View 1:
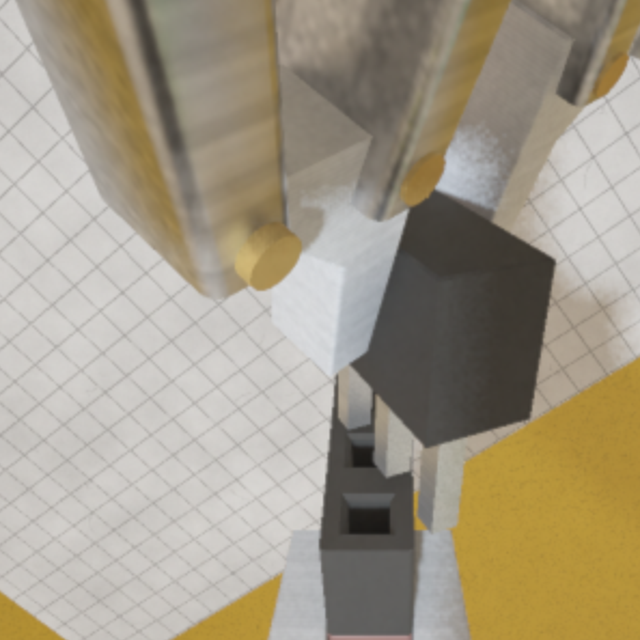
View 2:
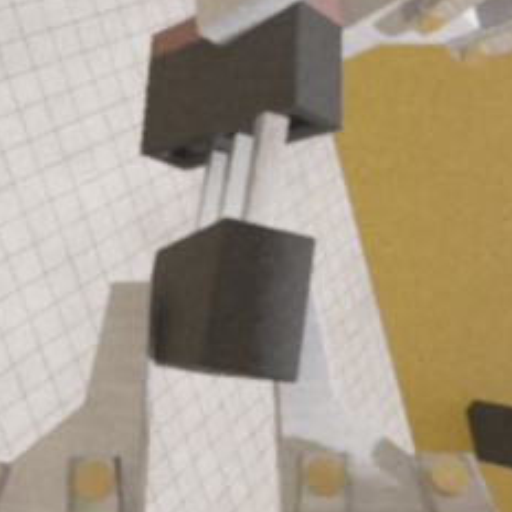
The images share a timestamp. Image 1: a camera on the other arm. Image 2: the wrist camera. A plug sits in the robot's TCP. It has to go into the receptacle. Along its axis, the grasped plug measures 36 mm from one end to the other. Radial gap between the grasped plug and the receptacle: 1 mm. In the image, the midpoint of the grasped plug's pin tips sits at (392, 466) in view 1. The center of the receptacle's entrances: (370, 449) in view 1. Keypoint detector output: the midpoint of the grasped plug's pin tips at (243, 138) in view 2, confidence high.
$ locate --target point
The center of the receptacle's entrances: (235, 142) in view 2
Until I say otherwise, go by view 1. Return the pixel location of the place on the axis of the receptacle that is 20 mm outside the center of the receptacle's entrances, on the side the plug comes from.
(367, 331)
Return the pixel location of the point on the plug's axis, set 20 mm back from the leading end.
(398, 334)
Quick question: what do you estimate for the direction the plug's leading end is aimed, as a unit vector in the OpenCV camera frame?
[-0.04, 0.85, 0.53]
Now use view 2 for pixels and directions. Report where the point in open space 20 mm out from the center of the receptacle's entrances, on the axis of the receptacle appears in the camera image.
(228, 261)
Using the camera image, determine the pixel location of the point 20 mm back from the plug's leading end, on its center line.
(222, 263)
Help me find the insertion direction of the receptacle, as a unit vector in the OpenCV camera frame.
[0.05, -0.93, 0.37]
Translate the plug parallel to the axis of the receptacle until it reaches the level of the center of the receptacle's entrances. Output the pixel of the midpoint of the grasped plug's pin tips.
(244, 130)
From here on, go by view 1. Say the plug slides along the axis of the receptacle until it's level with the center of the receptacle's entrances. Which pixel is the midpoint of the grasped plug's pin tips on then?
(392, 474)
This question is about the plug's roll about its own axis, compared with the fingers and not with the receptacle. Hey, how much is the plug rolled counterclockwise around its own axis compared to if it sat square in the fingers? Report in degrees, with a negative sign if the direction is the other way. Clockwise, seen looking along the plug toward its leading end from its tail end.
-20
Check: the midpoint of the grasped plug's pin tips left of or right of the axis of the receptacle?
right
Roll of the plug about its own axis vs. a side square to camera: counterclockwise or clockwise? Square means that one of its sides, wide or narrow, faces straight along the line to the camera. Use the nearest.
counterclockwise
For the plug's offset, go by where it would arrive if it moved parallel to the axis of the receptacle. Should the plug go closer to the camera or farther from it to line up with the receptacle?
Farther
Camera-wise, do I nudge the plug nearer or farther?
farther
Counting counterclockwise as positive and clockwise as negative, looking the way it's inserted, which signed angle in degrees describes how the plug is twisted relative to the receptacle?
27°
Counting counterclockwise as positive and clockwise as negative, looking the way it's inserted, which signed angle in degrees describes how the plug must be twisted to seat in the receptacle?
-27°
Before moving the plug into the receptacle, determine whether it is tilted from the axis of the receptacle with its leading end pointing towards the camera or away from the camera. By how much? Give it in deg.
7° towards
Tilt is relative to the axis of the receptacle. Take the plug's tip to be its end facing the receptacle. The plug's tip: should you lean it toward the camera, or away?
away
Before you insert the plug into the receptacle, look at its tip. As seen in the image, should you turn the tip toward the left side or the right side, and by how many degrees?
The right side, 2 degrees
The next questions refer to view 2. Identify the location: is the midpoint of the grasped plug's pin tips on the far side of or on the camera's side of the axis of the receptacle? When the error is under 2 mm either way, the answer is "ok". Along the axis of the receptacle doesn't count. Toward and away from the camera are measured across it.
camera's side
